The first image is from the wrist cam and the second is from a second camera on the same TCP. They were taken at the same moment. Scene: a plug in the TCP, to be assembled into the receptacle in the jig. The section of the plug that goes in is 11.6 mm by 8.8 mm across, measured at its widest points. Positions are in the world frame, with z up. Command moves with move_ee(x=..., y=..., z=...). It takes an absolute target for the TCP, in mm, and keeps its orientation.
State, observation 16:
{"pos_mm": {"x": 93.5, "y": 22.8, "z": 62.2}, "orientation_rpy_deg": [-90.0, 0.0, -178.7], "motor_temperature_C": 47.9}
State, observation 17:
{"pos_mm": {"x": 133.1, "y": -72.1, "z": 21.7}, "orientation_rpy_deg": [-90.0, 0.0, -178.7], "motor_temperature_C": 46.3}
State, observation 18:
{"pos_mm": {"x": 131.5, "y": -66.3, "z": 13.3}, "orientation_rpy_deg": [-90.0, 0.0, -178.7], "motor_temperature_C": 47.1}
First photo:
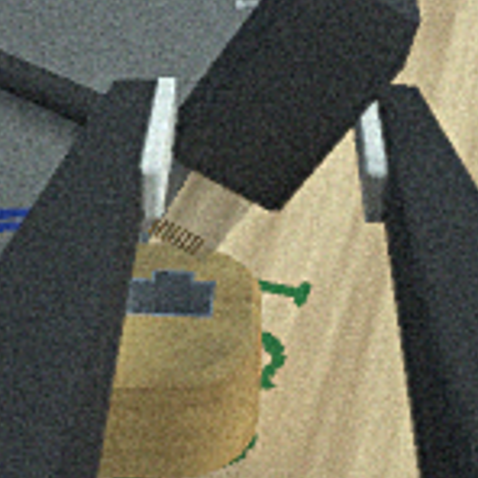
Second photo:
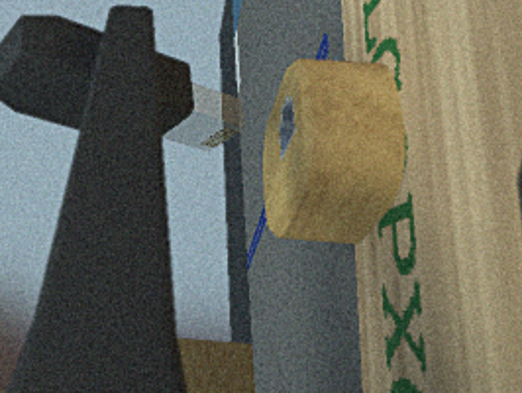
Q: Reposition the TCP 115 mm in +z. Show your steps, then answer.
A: Now at {"x": 131.5, "y": -66.3, "z": 13.3}
Move by {"x": 0.0, "y": 0.0, "z": 115.0}
x: 131.5 + 0.0 = 131.5
y: -66.3 + 0.0 = -66.3
z: 13.3 + 115.0 = 128.3
Final answer: move_ee(x=131.5, y=-66.3, z=128.3)
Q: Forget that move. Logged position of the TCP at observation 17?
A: {"x": 133.1, "y": -72.1, "z": 21.7}
